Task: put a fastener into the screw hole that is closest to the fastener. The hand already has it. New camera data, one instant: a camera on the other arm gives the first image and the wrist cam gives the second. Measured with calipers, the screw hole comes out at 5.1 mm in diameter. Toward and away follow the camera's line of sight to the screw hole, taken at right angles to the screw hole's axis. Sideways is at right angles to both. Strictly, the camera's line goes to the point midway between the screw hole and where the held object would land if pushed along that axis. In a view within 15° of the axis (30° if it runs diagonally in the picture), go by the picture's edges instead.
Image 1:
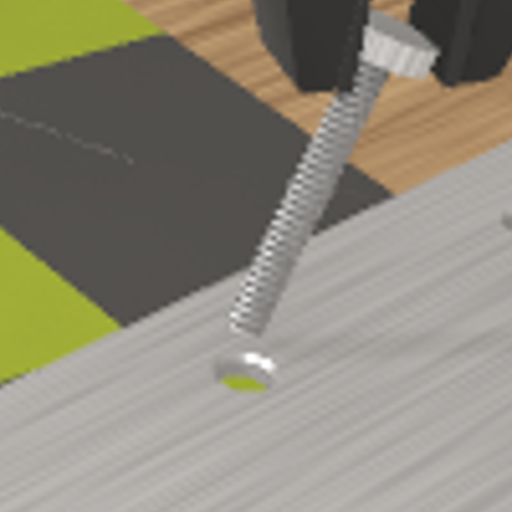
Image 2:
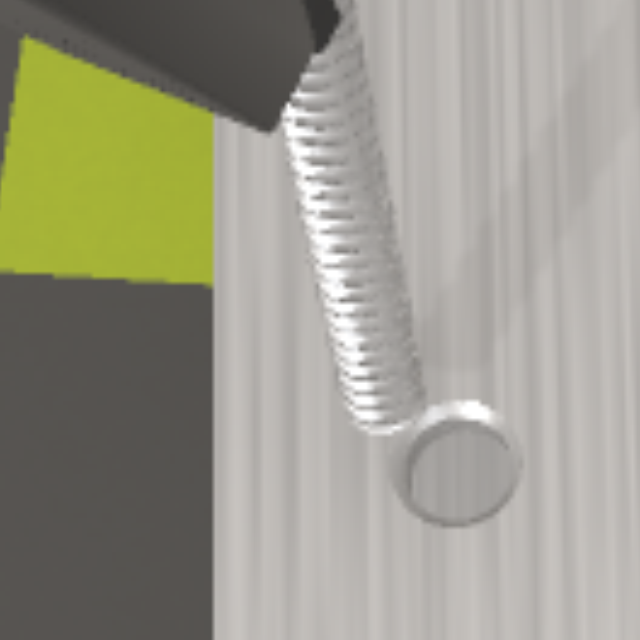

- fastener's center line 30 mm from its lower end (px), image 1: (384, 37)
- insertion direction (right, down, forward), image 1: [-0.16, 0.89, 0.44]
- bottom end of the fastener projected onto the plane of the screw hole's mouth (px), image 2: (395, 424)
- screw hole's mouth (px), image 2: (456, 464)
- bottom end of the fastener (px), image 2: (385, 406)
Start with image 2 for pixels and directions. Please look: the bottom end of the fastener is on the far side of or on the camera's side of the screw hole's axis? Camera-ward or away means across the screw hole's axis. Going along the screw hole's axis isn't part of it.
far side
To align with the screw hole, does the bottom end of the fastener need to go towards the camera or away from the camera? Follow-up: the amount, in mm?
towards, 3.1 mm
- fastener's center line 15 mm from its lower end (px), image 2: (334, 151)
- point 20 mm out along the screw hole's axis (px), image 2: (366, 277)
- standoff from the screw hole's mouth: 2.2 mm
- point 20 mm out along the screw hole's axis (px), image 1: (283, 183)
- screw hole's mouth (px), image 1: (246, 372)
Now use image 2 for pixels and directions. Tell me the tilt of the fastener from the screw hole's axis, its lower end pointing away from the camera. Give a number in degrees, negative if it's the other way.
-17.9
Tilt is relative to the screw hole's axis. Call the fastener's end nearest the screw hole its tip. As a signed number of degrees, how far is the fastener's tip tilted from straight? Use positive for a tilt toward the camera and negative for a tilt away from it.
+17.9°
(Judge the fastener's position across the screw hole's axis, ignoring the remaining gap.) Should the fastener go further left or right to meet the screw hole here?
right
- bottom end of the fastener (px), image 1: (242, 329)
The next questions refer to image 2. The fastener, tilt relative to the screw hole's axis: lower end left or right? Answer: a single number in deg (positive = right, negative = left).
-11.2
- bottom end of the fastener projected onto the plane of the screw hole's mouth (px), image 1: (238, 349)
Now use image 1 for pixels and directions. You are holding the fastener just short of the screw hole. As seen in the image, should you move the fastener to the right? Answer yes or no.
Yes
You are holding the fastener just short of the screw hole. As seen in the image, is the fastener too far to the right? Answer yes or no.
No
